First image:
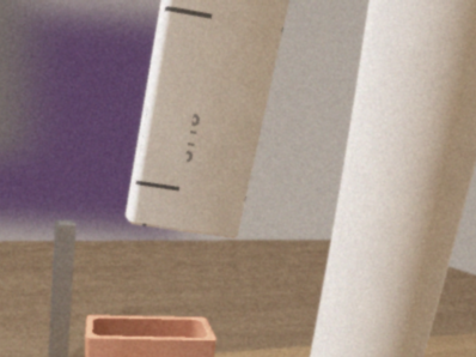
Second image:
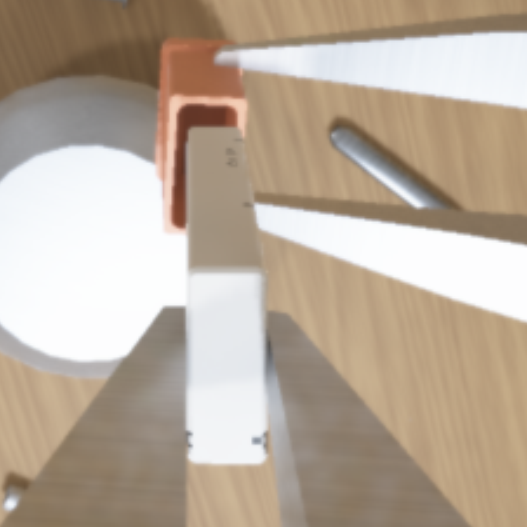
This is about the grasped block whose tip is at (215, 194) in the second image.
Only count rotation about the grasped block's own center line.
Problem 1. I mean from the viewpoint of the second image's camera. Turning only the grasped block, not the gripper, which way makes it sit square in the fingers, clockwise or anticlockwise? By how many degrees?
clockwise, 4 degrees
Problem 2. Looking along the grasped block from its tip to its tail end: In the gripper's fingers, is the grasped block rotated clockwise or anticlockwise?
clockwise
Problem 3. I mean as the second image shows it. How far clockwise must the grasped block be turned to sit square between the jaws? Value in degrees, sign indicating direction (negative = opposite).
4
